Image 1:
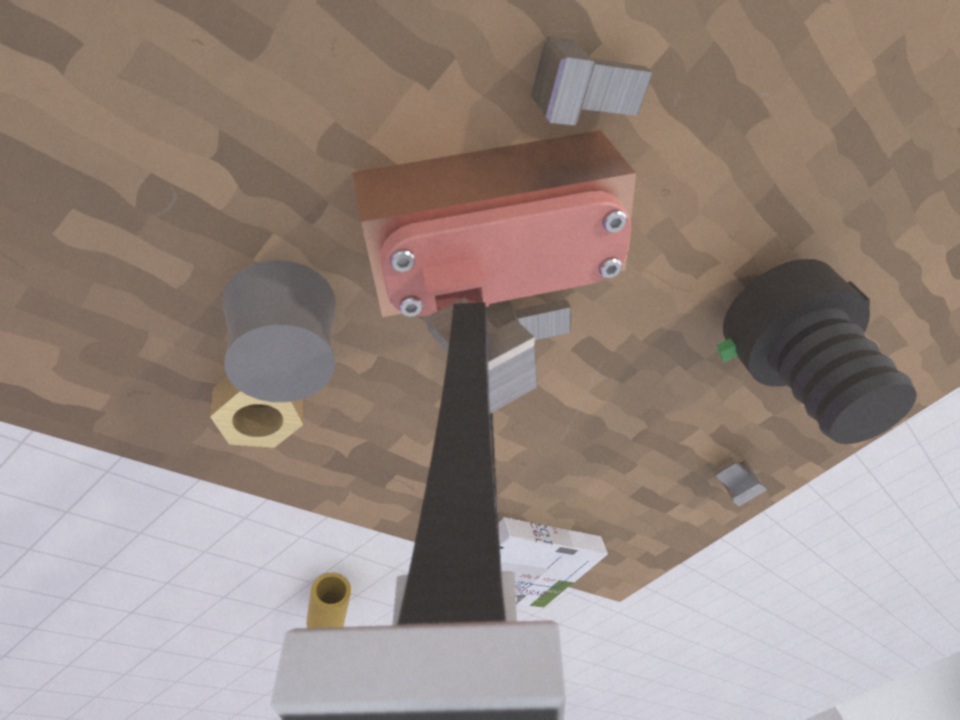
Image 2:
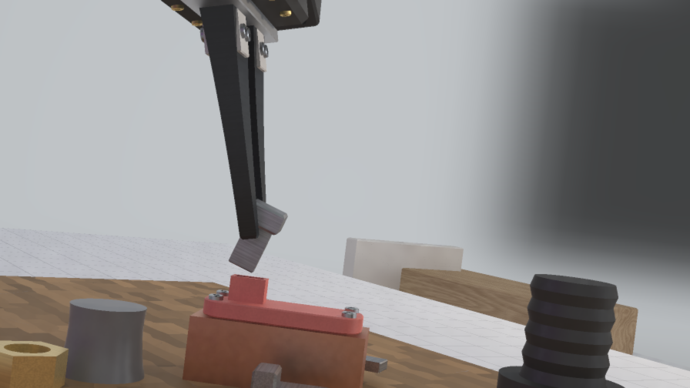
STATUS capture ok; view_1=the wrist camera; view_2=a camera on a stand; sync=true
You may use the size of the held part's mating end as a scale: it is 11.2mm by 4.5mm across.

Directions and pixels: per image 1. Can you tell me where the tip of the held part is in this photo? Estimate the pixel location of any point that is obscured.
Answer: [445, 313]
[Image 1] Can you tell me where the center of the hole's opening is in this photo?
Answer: [459, 299]
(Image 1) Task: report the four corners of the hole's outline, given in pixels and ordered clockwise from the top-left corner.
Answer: [434, 295], [481, 286], [483, 302], [437, 311]
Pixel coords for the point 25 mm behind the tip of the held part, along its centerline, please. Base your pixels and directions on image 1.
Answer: [502, 373]
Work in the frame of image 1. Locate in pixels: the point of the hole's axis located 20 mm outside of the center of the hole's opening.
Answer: [476, 353]
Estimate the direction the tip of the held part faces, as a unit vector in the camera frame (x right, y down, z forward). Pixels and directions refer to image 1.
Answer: [-0.53, -0.58, 0.62]
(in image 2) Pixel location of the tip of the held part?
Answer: [240, 266]
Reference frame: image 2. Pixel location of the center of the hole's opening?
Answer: [249, 277]
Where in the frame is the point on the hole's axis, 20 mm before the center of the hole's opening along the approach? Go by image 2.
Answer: [255, 229]
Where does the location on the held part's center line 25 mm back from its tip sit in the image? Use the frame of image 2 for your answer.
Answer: [267, 213]
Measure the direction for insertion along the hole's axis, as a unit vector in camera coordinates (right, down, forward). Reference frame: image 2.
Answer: [-0.12, 0.99, 0.02]
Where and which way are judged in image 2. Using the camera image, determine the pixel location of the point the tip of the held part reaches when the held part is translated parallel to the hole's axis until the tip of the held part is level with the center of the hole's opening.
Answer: [239, 275]
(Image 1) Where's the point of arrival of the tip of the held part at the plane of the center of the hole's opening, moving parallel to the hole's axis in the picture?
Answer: [442, 303]
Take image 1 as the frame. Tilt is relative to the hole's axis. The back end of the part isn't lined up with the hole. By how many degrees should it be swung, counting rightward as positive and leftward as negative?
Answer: -19.3°
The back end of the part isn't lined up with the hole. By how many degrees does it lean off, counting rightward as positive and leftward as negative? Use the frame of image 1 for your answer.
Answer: +19.3°
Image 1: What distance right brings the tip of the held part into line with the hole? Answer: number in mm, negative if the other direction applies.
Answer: 4.3
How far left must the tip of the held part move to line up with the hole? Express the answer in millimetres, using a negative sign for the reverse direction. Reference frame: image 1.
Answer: -4.3
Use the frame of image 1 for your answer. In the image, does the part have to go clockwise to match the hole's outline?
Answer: Yes.
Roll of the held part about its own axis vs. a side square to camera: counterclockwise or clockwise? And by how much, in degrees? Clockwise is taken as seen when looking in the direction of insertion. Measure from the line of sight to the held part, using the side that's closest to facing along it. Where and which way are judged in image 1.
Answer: clockwise, 23.5°
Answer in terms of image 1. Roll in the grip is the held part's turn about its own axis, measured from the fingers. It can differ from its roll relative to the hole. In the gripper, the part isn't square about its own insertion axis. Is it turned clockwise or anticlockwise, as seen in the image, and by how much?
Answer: anticlockwise, 3.3°
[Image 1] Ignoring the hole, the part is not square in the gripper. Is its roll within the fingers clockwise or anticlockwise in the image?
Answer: Anticlockwise
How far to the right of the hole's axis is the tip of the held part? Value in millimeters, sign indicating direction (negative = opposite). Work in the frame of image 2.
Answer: -4.2
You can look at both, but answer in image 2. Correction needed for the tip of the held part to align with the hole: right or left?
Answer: right
